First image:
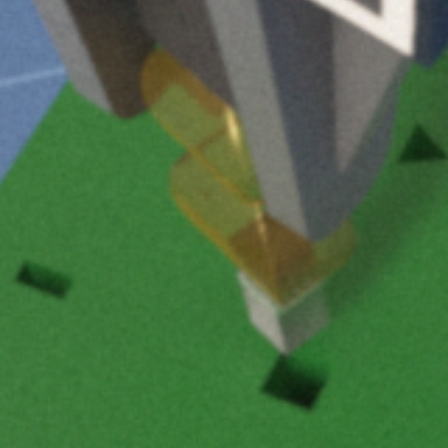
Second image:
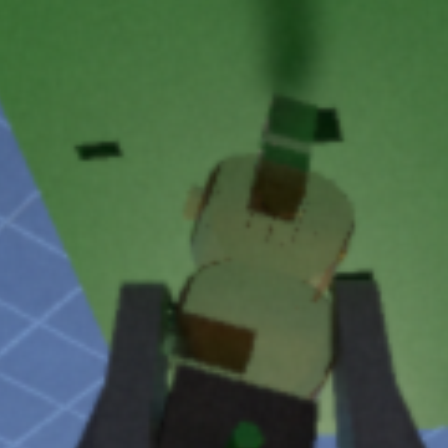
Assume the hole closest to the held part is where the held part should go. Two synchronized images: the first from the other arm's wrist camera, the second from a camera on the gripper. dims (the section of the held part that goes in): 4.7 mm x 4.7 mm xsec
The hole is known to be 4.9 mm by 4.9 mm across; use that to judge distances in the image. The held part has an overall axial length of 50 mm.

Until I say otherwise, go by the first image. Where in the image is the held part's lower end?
[291, 323]
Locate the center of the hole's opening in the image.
[297, 378]
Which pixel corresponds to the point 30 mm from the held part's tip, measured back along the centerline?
[231, 94]
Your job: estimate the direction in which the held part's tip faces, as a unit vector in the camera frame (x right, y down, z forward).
[0.09, 0.53, 0.84]
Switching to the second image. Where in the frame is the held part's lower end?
[290, 115]
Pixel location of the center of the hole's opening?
[316, 126]
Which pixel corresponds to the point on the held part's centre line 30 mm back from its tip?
[249, 355]
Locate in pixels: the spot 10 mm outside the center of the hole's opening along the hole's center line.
[316, 194]
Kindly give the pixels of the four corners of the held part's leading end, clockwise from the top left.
[274, 92], [318, 105], [305, 137], [263, 124]
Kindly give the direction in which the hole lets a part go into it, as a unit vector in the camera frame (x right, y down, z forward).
[0.07, -0.58, 0.81]
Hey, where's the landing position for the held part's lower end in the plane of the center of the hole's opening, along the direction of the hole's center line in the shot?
[290, 103]
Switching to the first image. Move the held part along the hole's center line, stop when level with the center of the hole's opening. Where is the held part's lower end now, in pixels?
[293, 334]
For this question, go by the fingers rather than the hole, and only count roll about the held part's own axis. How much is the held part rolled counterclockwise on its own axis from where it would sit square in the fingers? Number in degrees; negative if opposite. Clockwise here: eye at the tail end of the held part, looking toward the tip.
-14
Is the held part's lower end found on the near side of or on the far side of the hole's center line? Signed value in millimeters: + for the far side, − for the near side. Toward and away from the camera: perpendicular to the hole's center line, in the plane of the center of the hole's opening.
4.3
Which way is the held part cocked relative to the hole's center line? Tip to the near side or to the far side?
near side
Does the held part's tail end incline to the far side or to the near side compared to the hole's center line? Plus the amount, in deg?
far side, 4 degrees
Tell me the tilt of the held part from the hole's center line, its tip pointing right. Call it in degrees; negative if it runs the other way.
3
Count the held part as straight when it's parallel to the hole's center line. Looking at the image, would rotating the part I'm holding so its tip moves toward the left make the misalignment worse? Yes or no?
No
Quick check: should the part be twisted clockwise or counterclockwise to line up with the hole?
counterclockwise
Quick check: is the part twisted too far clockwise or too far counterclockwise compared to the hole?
clockwise
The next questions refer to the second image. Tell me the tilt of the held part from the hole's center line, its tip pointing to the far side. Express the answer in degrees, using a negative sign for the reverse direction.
1
